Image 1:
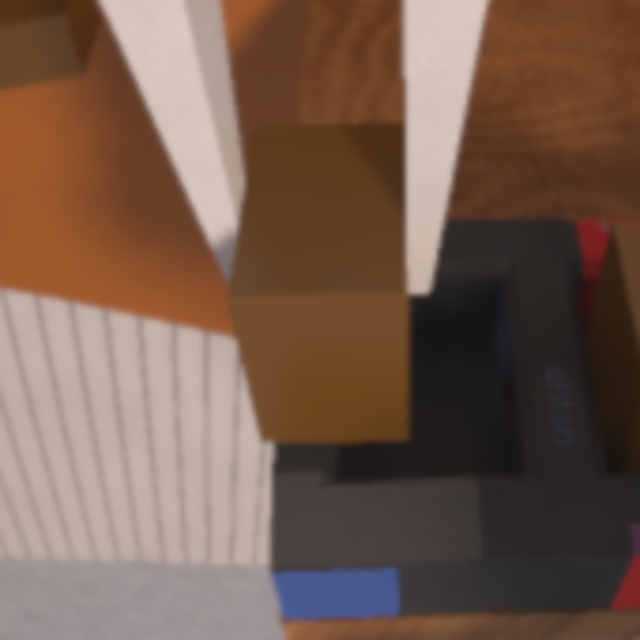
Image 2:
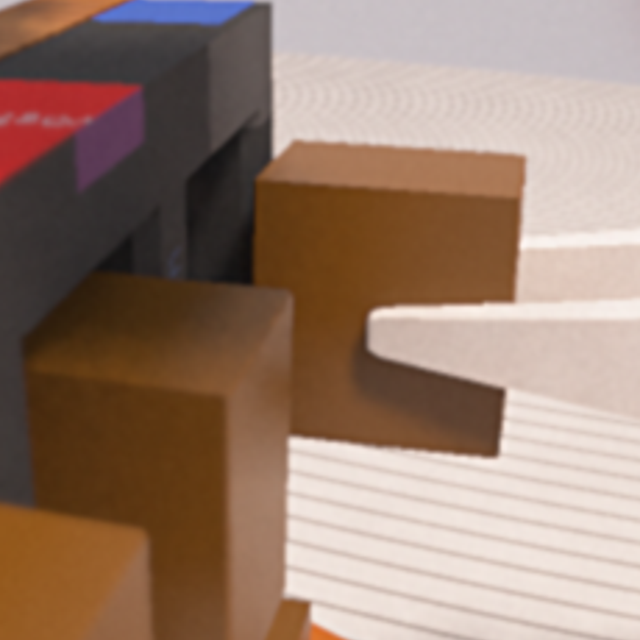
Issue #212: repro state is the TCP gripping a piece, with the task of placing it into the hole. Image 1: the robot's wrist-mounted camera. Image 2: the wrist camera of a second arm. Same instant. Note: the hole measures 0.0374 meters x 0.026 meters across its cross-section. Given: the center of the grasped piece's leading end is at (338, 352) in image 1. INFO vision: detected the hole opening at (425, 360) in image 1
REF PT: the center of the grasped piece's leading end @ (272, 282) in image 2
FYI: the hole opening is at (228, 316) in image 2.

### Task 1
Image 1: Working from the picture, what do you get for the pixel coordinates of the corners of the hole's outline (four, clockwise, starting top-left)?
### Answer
(335, 270), (503, 266), (527, 467), (334, 473)

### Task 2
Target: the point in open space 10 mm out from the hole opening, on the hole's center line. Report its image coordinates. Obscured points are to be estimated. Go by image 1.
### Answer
(426, 316)

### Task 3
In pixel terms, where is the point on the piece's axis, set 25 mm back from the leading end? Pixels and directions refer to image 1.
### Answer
(326, 227)

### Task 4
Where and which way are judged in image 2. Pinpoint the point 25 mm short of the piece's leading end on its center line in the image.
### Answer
(477, 300)

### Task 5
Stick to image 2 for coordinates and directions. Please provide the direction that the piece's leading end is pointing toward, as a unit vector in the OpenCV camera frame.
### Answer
[-0.95, -0.07, 0.30]

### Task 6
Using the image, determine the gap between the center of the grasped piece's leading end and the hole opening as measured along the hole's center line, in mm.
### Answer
2.0 mm

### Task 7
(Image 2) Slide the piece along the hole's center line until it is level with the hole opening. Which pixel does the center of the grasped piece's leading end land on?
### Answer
(255, 280)

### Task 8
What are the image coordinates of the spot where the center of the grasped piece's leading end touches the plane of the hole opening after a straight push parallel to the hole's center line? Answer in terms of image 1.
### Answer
(339, 361)

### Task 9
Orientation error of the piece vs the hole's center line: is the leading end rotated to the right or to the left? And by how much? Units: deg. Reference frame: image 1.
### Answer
0°

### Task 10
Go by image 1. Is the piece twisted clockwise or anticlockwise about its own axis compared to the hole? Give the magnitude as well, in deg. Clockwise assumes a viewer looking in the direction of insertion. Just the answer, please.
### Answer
clockwise, 2°

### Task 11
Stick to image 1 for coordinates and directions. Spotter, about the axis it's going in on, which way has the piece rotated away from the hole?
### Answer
Clockwise

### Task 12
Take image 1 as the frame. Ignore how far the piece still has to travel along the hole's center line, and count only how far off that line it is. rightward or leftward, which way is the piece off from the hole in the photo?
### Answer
leftward

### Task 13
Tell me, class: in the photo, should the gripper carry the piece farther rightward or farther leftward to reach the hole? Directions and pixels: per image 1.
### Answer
It should carry it farther rightward.

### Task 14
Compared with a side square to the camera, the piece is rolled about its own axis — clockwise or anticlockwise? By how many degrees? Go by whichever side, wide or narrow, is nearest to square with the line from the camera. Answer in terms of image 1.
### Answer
clockwise, 7°

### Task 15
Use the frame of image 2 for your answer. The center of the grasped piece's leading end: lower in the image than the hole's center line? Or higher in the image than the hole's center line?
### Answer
higher

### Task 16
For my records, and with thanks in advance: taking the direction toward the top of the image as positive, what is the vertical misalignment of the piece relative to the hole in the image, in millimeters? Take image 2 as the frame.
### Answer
+4.5 mm
